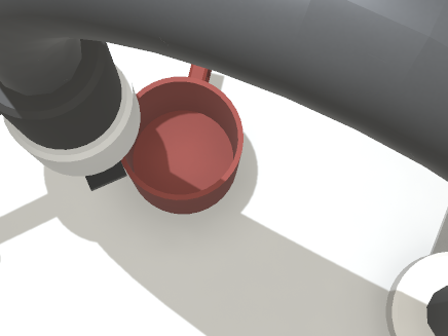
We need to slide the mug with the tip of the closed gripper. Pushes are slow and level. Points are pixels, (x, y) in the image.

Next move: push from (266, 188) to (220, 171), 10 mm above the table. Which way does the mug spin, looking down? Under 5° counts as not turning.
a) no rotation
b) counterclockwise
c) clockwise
a
